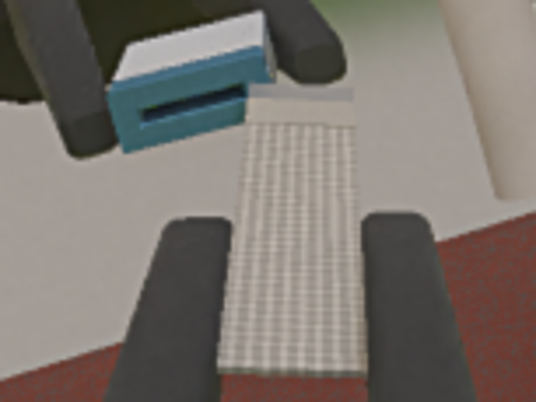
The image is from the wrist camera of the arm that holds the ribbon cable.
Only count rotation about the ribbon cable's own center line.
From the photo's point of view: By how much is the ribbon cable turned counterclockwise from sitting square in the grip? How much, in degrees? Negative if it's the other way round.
-4
